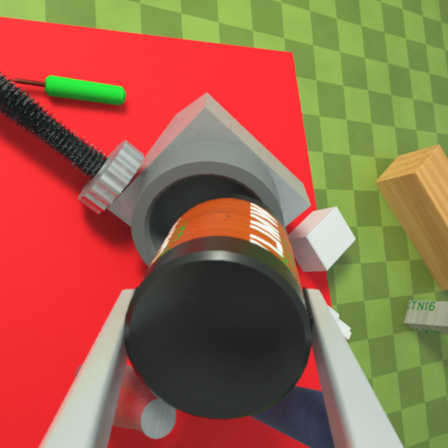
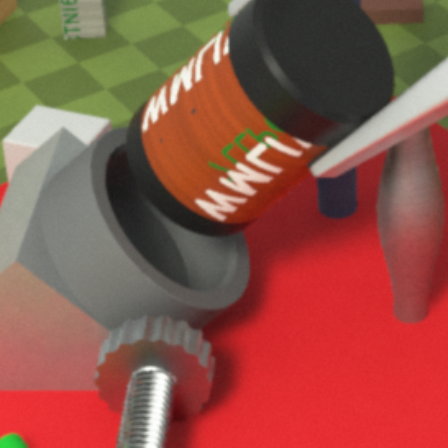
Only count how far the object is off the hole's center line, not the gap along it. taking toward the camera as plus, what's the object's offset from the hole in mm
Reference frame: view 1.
-1.9 mm
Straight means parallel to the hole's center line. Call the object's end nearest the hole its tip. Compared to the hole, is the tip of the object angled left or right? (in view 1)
Right.
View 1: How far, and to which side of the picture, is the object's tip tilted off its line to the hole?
4° to the right
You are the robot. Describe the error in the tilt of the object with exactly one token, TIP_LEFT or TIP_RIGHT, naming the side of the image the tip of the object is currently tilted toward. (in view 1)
TIP_RIGHT
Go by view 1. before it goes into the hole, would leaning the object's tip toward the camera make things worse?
no
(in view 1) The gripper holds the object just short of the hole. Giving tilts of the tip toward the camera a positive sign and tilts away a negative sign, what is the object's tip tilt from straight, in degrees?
-14°
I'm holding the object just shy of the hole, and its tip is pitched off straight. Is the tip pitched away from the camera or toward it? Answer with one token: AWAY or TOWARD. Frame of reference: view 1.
AWAY
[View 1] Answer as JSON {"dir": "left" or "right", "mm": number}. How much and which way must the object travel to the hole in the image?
{"dir": "left", "mm": 10.3}
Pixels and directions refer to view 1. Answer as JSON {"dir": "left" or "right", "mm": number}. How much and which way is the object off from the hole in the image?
{"dir": "right", "mm": 10.3}
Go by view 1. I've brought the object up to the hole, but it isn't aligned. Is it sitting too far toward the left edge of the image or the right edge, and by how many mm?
The right edge, 10.3 mm
